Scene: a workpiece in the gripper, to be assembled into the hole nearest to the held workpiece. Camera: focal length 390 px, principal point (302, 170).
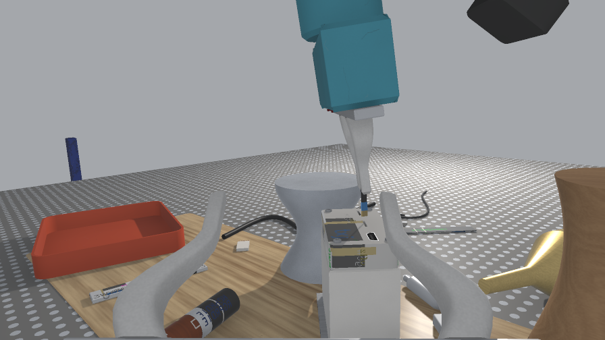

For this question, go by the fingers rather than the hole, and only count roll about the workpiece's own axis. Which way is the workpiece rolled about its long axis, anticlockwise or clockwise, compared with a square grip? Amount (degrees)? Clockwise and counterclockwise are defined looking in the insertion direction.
Can't tell exactly from this view: probably between 51° clockwise and 22° clockwise. I'd look again from closer, or from another side.
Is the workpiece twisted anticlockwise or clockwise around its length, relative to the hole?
clockwise
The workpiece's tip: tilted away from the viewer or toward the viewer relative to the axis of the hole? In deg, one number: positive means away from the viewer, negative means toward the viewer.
-15
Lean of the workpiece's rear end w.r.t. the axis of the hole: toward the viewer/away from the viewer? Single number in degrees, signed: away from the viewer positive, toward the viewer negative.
15
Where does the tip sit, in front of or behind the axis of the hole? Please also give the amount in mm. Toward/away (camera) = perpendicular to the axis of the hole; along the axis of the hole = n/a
Hard to tell from this view: somewhere between 2 mm behind and 11 mm behind. I'd look again from closer, or from another side.
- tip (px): (364, 216)
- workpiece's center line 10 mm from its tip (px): (364, 202)
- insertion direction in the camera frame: [0.03, 0.98, 0.18]
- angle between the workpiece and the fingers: 17°
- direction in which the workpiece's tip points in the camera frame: [0.02, 1.00, -0.08]
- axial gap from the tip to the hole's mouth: 4 mm
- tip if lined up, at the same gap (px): (364, 218)
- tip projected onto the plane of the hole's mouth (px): (364, 221)
